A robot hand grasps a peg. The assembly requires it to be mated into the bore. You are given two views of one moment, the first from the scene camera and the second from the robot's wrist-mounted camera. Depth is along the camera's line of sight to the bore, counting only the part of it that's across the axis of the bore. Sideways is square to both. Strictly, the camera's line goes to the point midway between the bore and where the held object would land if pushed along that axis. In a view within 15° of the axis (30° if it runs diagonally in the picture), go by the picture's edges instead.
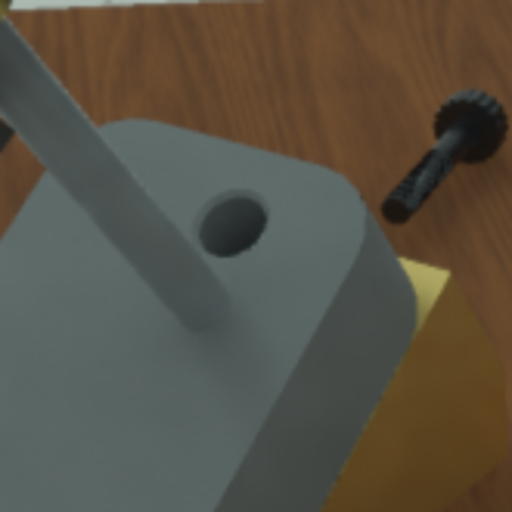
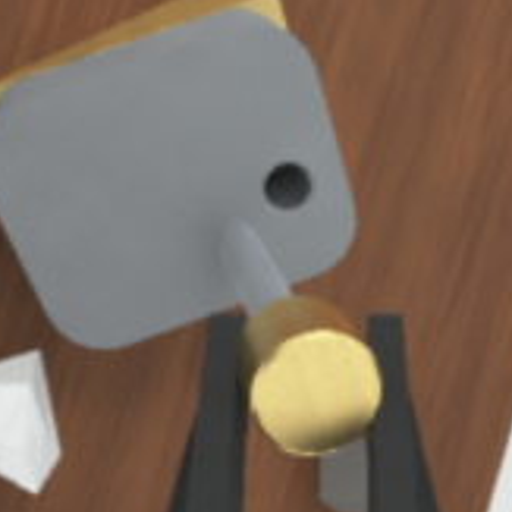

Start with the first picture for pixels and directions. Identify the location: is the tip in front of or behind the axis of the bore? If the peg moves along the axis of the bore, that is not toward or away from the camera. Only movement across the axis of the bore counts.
in front
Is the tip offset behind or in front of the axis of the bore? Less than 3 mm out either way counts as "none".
in front
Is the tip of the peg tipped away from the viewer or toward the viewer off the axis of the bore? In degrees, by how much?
4.5° toward
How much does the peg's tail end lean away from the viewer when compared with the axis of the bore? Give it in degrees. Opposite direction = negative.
4.5
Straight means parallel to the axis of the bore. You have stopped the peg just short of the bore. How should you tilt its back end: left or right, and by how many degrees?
Right, 2.4°
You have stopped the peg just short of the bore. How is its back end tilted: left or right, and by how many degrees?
Left, 2.4°
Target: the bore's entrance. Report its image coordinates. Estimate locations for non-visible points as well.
[230, 223]
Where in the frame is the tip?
[204, 306]
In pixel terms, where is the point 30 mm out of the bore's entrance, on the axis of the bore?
[127, 75]
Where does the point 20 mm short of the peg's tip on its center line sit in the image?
[121, 208]
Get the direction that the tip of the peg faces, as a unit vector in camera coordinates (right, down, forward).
[0.32, 0.59, 0.74]
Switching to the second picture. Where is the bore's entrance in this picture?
[288, 188]
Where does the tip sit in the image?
[234, 236]
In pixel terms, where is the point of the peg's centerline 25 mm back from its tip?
[257, 279]
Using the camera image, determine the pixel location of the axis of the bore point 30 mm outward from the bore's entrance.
[330, 247]
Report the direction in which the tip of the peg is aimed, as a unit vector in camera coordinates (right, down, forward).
[-0.23, -0.39, 0.89]
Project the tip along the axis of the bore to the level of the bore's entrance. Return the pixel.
[233, 232]
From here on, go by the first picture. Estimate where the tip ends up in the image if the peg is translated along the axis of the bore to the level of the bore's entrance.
[210, 315]
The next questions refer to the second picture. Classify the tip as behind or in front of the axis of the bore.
behind
